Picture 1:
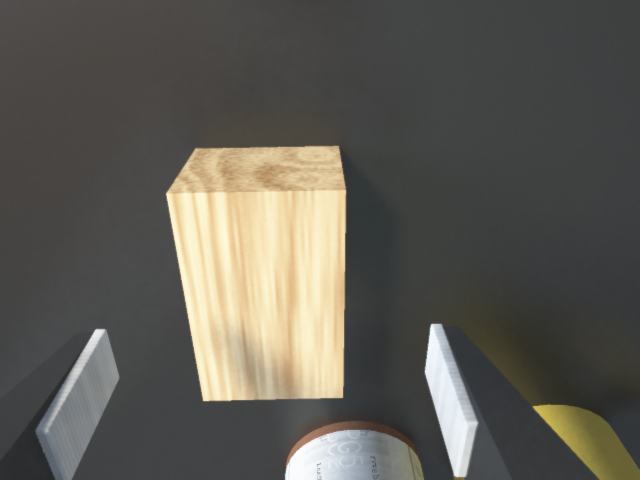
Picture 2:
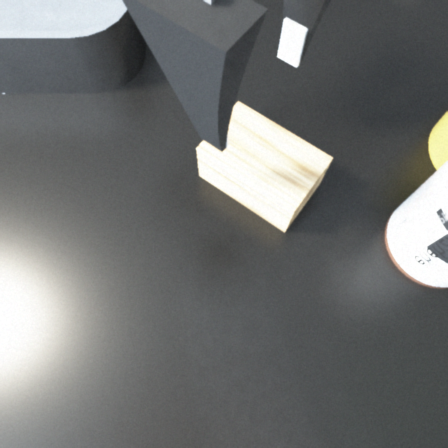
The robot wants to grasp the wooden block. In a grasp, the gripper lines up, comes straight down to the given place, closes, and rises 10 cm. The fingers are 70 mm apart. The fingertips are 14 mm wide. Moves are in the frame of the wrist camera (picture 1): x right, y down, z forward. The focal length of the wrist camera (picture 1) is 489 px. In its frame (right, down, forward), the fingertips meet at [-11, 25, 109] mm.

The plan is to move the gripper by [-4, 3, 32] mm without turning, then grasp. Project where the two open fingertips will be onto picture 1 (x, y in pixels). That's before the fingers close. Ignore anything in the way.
[145, 337] and [389, 333]

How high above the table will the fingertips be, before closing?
48 mm

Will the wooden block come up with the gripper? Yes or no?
No
